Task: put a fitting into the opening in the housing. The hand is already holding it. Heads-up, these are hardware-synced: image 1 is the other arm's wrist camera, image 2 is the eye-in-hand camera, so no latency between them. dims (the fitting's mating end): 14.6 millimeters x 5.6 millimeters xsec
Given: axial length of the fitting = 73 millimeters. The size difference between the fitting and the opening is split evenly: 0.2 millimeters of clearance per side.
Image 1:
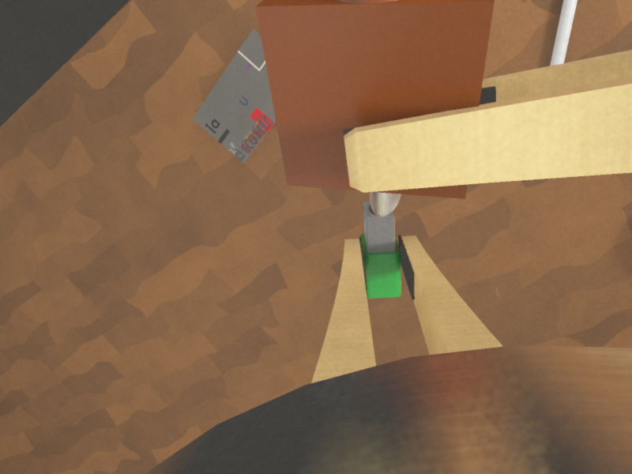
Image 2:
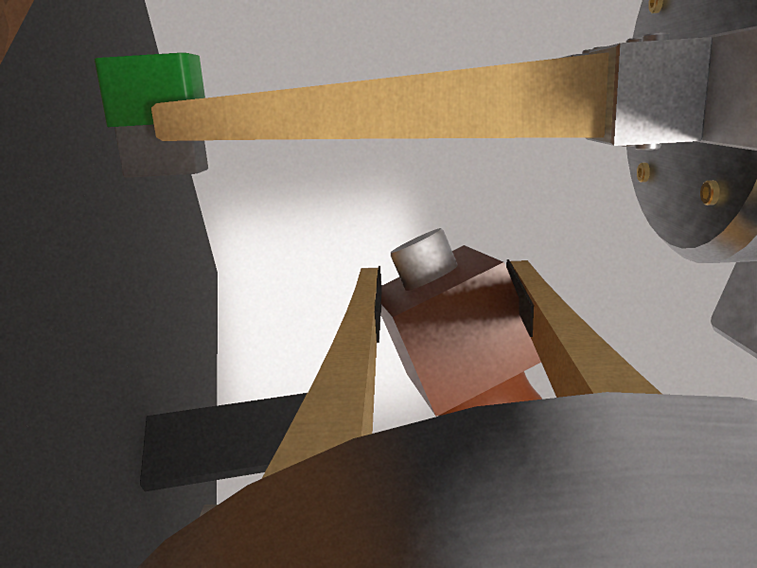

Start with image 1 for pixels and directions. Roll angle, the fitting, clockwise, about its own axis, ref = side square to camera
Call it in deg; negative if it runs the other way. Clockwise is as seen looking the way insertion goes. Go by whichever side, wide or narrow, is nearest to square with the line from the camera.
9
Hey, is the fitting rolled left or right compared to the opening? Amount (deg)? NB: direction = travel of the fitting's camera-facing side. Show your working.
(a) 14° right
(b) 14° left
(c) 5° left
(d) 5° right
Across its leading end, its midline runs from (372, 193) to (400, 195)
Matched to the opening, that would run from (372, 195) to (400, 193)
So it's rolled about 14° left
So: b
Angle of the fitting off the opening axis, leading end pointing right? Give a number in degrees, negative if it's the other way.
-1
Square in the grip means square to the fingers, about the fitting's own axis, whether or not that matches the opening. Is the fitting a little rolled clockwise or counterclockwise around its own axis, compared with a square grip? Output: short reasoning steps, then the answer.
Across its leading end, its midline runs from (372, 193) to (400, 195)
Square in the fingers, that would run from (372, 195) to (400, 193)
So it's rolled about 14° clockwise
So: Clockwise
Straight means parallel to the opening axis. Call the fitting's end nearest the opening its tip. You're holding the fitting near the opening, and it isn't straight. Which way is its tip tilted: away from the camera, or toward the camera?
away
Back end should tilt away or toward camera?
away
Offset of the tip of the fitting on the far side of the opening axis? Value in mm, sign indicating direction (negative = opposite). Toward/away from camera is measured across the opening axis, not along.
-57.7
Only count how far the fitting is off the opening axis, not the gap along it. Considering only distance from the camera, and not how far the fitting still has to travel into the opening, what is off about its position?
It is too close to the camera
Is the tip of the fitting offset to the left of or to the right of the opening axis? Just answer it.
Right
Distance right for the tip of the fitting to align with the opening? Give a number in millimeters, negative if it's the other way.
-2.0
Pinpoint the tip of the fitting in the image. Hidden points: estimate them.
(386, 194)
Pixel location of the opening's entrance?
(378, 208)
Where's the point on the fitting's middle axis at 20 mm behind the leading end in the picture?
(386, 91)
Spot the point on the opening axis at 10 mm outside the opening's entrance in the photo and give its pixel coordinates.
(377, 176)
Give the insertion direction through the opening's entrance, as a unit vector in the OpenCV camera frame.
[0.07, 0.94, 0.33]
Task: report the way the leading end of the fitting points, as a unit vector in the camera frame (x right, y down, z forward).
[0.09, 0.77, 0.63]
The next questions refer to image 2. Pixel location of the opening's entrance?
(167, 173)
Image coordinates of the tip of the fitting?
(415, 240)
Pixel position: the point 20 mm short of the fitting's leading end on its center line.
(446, 311)
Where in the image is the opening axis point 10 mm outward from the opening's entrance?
(174, 215)
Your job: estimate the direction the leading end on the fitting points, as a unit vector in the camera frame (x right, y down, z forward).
[-0.40, -0.88, -0.27]
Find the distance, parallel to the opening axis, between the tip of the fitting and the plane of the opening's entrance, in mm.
19.4 mm
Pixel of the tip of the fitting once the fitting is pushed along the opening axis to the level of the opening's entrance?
(412, 159)
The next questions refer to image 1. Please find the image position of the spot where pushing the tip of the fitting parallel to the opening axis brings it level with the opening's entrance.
(389, 289)
